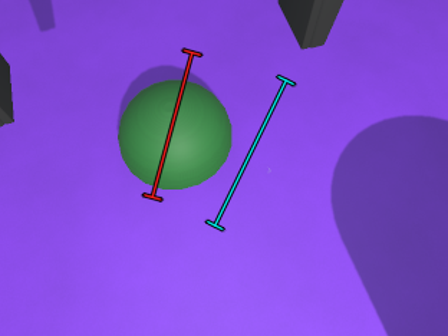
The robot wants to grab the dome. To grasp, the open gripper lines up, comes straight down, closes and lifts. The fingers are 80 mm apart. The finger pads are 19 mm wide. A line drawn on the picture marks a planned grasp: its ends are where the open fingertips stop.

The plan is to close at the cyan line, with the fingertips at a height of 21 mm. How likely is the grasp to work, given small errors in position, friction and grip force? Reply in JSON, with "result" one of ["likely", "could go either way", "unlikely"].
{"result": "unlikely"}
